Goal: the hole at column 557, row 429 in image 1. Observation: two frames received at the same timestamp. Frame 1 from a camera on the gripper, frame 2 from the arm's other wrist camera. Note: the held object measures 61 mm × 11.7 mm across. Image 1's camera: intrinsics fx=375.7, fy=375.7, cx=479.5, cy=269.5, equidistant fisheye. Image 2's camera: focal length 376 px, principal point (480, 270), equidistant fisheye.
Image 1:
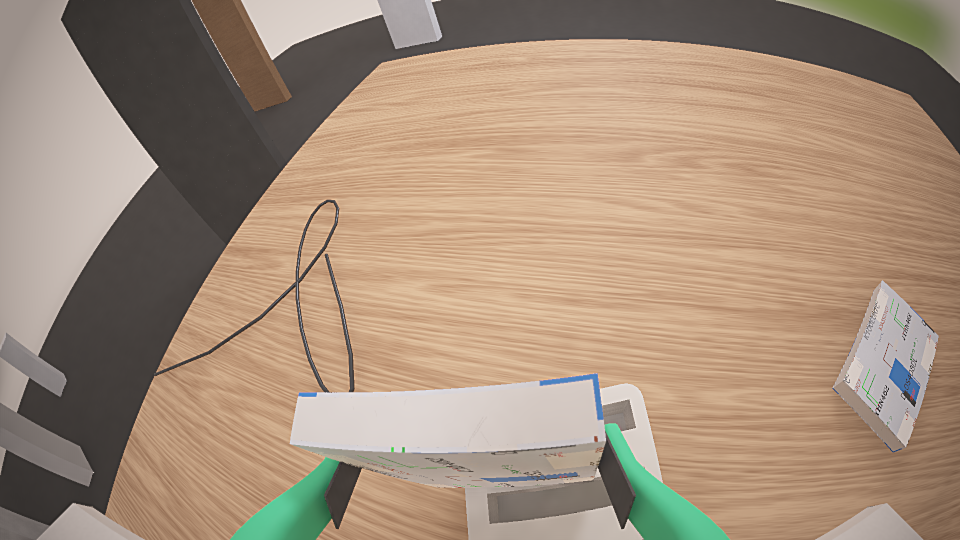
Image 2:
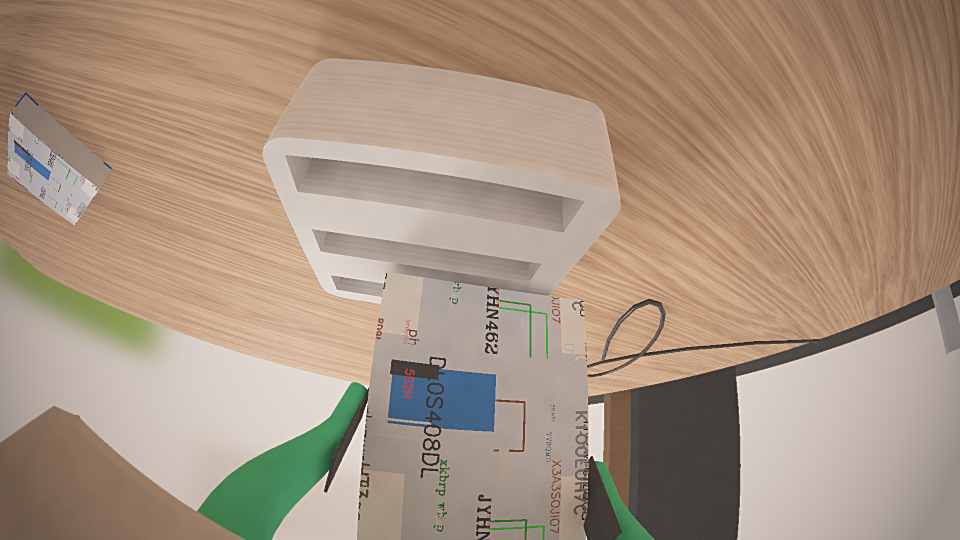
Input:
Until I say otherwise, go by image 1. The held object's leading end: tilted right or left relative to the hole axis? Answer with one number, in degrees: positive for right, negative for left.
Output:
2

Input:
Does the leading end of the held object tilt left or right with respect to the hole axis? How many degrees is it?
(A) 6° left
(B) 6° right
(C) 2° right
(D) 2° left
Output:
C

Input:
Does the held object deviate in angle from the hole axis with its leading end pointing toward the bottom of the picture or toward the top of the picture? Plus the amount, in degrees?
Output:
0°

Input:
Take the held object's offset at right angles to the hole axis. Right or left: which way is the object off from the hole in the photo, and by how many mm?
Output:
Left, 18 mm

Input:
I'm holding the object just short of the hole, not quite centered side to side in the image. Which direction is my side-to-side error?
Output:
Leftward.

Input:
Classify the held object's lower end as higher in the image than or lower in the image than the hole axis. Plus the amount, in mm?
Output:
17 mm lower

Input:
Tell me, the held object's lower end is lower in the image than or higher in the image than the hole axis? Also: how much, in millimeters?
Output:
17 mm lower

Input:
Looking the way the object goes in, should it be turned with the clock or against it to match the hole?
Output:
Against it
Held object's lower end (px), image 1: (512, 472)
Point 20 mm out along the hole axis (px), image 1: (556, 417)
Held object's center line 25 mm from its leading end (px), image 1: (498, 464)
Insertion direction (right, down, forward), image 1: [0.22, 0.59, 0.78]
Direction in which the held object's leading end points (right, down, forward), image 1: [0.26, 0.58, 0.77]
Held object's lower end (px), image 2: (485, 294)
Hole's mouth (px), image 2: (421, 296)
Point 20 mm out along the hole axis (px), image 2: (412, 353)
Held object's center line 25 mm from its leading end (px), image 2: (482, 376)
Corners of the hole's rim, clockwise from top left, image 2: (330, 275), (514, 302), (505, 314), (336, 289)
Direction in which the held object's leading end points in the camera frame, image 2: [0.05, -0.89, 0.45]
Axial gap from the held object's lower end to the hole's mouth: 3 mm
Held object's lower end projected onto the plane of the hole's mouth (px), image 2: (486, 287)
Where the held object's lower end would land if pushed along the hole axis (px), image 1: (513, 472)
